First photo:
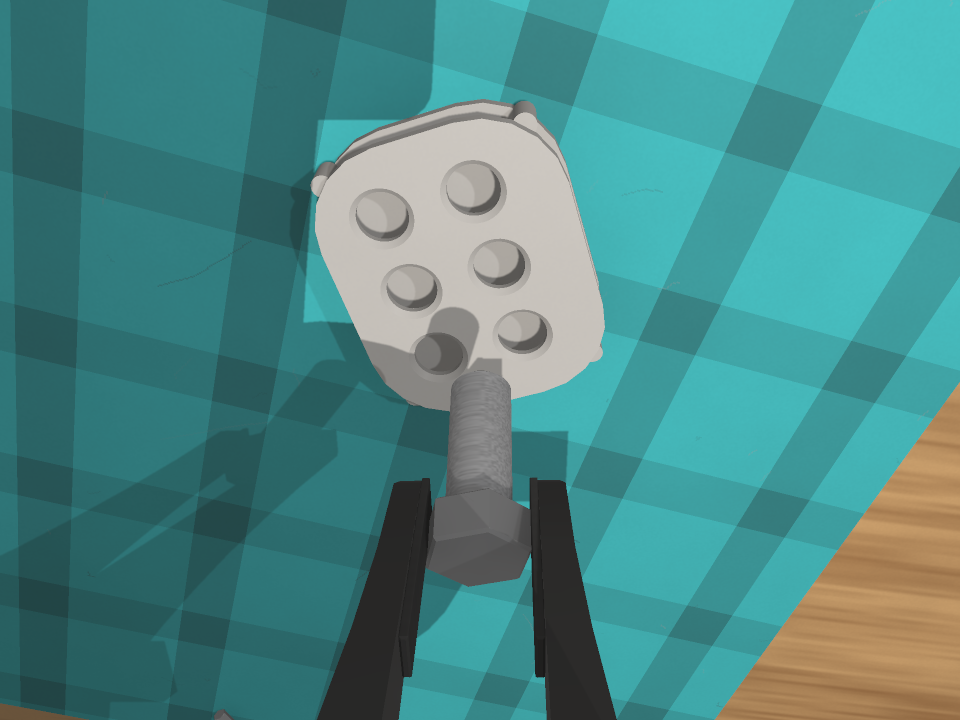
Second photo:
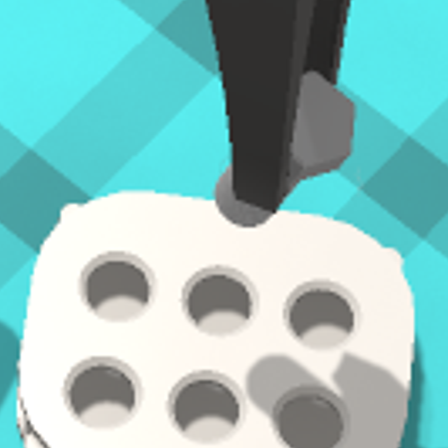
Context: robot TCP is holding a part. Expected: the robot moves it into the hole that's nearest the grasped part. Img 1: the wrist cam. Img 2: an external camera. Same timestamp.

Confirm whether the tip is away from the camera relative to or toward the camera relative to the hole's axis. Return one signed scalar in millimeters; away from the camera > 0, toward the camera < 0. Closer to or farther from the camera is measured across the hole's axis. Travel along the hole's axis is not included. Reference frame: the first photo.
1.3

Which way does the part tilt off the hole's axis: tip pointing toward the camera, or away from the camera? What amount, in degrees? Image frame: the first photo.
Toward, 14°

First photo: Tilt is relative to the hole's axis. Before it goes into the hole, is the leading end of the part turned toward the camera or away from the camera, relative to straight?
toward
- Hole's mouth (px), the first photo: [499, 267]
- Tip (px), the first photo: [481, 385]
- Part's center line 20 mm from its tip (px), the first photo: [479, 478]
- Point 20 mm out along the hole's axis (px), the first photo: [498, 313]
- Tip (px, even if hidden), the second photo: [242, 200]
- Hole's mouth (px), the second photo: [220, 301]
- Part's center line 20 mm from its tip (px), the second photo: [280, 153]
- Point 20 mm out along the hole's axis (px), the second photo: [230, 248]
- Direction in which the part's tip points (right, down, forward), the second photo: [-0.29, 0.41, 0.87]
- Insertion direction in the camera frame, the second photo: [-0.07, 0.51, 0.86]
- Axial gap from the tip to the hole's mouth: 43.5 mm
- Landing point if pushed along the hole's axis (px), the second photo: [220, 317]
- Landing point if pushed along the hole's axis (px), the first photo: [486, 272]
